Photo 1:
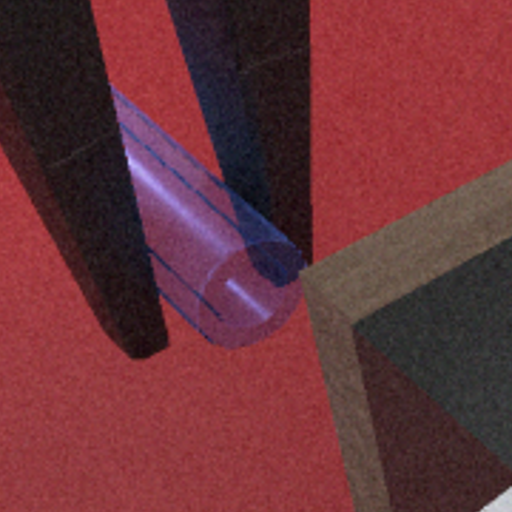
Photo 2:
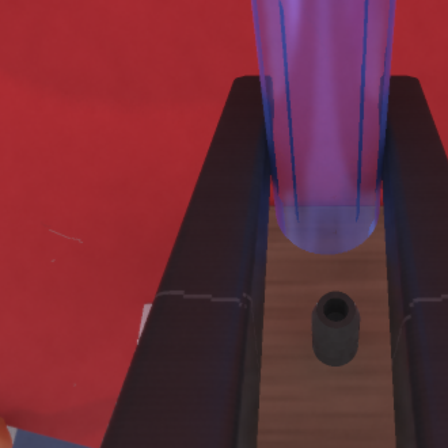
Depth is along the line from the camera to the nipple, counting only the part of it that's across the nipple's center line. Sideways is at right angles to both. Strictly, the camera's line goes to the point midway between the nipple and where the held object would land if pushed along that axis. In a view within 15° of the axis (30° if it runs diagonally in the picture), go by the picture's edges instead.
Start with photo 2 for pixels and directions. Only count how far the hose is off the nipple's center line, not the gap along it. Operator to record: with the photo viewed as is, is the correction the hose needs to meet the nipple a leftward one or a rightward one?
Rightward
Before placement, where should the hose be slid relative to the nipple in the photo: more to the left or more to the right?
It should be slid more to the right.
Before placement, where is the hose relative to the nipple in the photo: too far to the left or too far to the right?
It's too far to the left.
